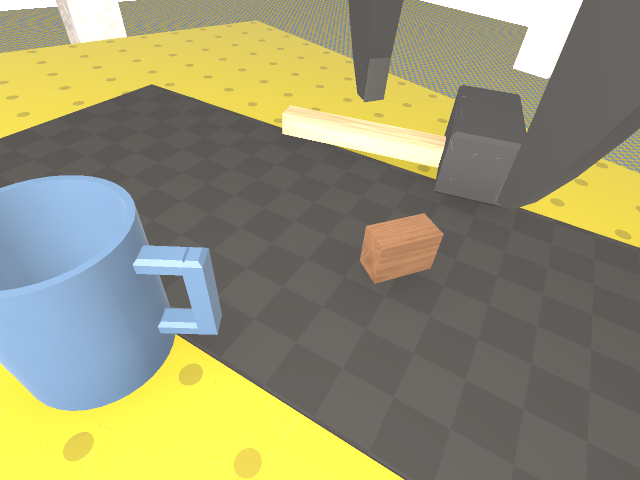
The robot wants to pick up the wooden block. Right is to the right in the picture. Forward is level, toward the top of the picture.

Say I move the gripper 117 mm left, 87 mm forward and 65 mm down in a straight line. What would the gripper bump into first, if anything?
Nothing
